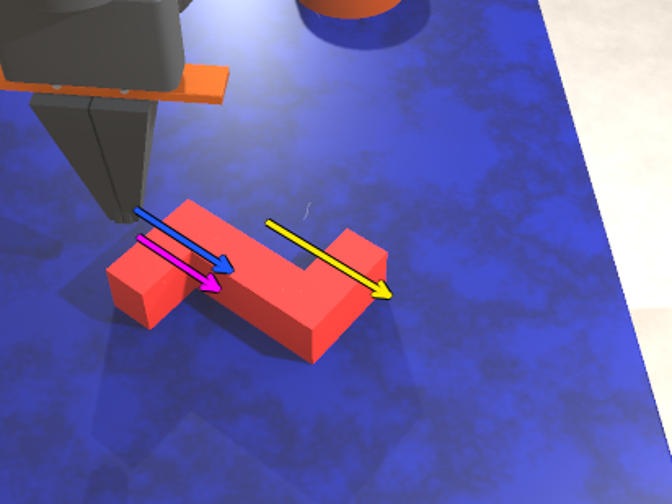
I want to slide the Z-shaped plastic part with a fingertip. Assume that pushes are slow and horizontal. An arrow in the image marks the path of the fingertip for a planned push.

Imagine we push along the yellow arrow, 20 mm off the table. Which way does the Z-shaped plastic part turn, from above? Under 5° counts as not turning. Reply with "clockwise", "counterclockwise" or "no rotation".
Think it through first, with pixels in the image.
The push goes from (268, 222) to (388, 295).
In the image, it goes mostly right.
The center of mass is at (248, 279).
The push's line passes above the center of mass.
Pushing right, above the center of mass, turns it clockwise.
Answer: clockwise
